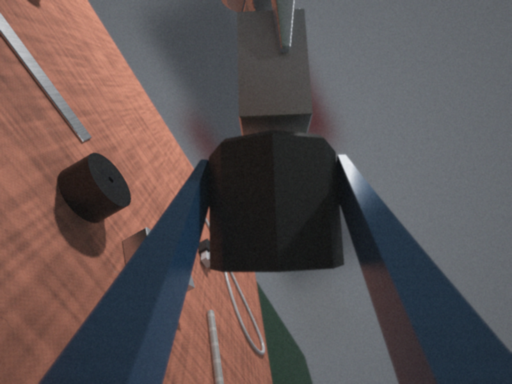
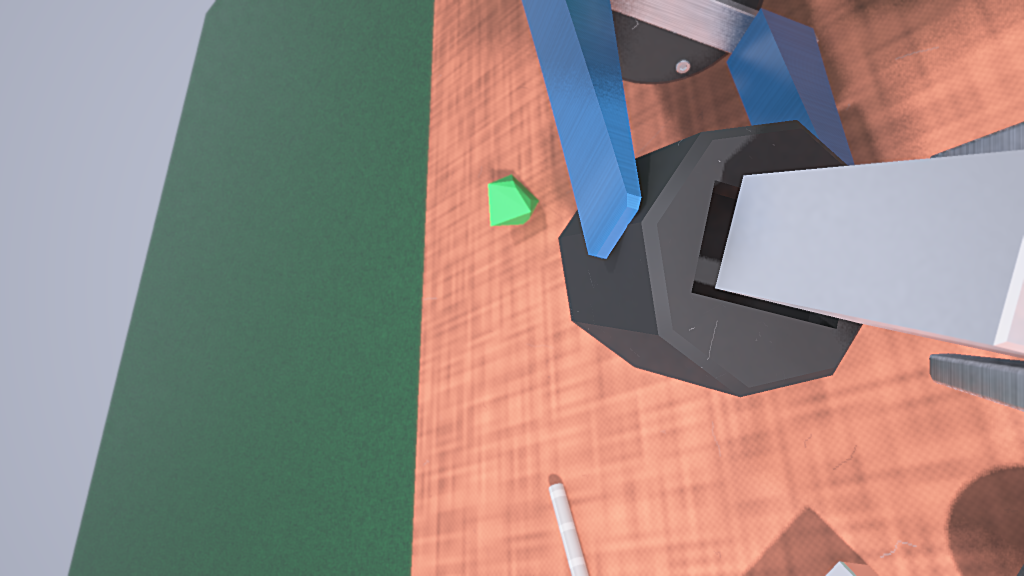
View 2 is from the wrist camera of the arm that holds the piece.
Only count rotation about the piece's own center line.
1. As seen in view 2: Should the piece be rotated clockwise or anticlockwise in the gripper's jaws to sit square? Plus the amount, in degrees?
Anticlockwise, 14°
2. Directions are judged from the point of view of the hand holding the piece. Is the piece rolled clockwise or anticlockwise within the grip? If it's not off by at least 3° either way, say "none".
Clockwise
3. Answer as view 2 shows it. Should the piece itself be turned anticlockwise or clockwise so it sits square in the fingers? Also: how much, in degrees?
Anticlockwise, 14°
